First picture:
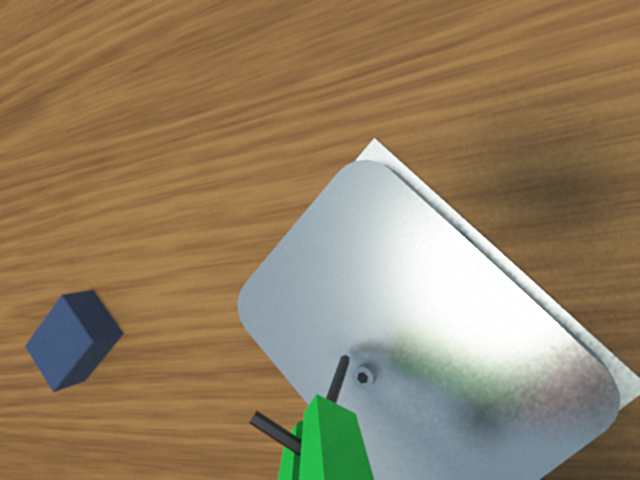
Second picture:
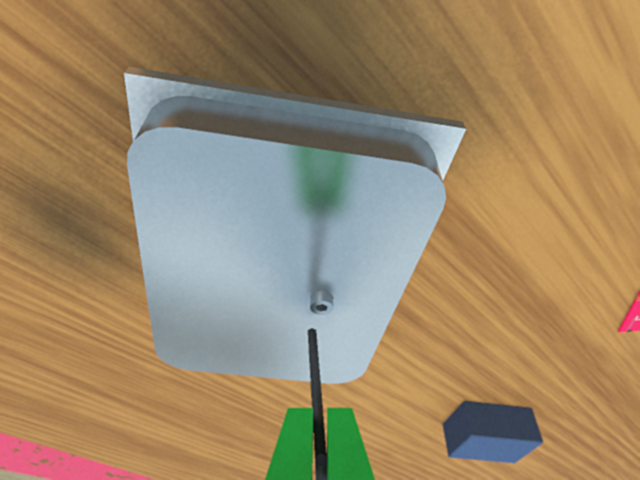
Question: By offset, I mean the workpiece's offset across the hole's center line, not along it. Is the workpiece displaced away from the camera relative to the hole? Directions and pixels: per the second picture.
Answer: Yes
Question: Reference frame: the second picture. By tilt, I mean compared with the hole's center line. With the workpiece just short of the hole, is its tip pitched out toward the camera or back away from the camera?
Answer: Back away from the camera
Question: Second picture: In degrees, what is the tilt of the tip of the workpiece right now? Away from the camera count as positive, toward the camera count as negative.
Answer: +16°
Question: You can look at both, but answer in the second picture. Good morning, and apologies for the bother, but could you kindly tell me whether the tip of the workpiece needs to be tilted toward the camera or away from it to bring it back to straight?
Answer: Toward
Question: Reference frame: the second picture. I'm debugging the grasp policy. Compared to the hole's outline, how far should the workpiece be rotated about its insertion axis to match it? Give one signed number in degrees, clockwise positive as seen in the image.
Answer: 10°
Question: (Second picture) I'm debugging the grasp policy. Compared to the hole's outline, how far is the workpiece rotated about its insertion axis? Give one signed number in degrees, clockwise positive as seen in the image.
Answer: -10°
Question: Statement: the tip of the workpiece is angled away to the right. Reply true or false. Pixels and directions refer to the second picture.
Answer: false
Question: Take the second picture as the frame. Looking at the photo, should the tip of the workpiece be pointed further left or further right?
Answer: It should be pointed further right.
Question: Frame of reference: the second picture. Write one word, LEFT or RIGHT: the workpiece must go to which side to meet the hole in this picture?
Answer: RIGHT
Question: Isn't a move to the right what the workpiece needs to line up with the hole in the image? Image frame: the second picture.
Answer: Yes
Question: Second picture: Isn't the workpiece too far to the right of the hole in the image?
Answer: No
